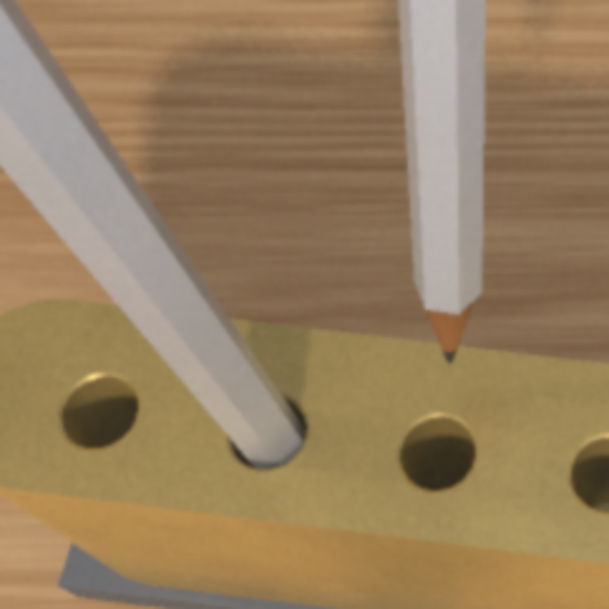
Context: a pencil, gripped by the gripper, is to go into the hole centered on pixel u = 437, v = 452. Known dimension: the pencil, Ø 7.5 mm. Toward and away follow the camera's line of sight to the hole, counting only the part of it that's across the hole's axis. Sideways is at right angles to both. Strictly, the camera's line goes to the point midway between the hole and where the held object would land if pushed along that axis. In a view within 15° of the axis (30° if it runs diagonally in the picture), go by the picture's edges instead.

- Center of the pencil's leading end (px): [449, 360]
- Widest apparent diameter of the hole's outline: 78 px
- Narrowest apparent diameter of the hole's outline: 71 px
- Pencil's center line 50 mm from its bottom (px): [443, 84]
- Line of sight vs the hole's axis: 18 deg
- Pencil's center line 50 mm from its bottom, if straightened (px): [385, 161]

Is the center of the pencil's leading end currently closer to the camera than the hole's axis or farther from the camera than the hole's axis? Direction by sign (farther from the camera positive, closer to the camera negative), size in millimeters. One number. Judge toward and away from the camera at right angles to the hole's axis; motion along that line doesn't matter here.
8.0

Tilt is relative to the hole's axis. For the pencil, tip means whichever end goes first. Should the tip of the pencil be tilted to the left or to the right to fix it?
The tip should be tilted to the right.

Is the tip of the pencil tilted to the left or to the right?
The tip is tilted to the left.

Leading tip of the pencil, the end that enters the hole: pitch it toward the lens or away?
Away

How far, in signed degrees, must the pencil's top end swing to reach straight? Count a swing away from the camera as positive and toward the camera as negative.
-7°
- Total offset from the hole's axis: 9.5 mm
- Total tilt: 11 deg
